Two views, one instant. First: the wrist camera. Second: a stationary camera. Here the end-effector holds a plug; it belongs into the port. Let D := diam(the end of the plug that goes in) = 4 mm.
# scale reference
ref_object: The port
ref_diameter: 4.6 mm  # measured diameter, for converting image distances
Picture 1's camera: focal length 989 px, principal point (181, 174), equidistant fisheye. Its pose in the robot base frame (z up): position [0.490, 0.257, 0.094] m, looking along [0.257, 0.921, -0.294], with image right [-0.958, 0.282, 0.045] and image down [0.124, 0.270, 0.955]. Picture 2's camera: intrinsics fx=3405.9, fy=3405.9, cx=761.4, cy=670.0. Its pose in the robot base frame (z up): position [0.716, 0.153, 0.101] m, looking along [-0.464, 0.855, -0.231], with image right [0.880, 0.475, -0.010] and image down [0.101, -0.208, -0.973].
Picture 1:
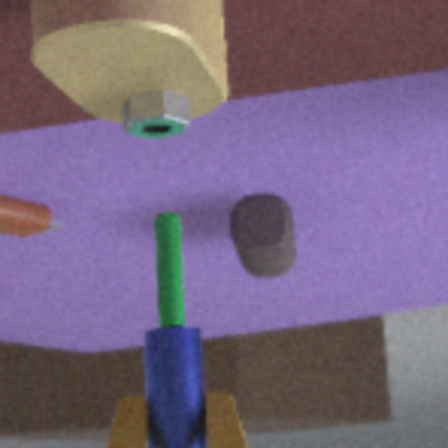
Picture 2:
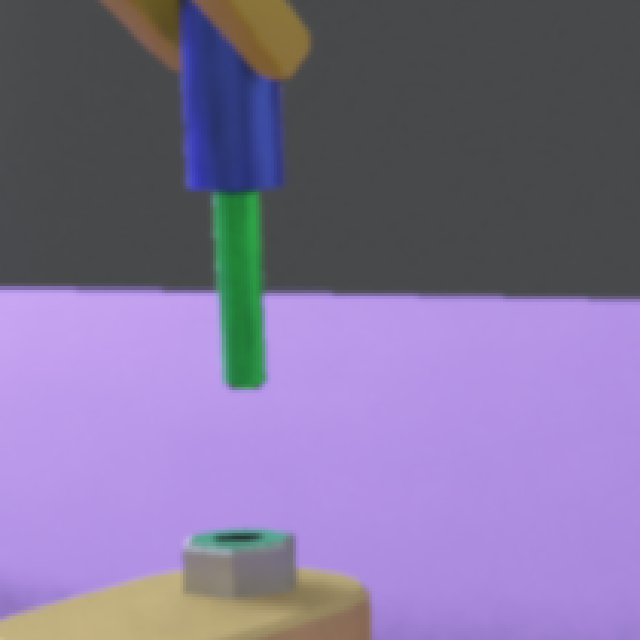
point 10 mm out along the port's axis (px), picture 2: (233, 427)
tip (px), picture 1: (167, 214)
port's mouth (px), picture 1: (156, 128)
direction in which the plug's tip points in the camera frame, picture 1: [-0.04, -0.95, 0.29]
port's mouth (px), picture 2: (238, 538)
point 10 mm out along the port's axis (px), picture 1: (159, 190)
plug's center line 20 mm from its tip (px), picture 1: (172, 344)
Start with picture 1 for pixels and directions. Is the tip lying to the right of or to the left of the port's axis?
right
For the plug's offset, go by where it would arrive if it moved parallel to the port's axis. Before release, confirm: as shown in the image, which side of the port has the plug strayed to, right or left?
Right
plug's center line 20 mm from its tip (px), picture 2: (235, 162)
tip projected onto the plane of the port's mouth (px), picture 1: (163, 133)
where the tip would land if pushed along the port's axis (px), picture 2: (252, 533)
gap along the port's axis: 13 mm
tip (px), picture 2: (245, 388)
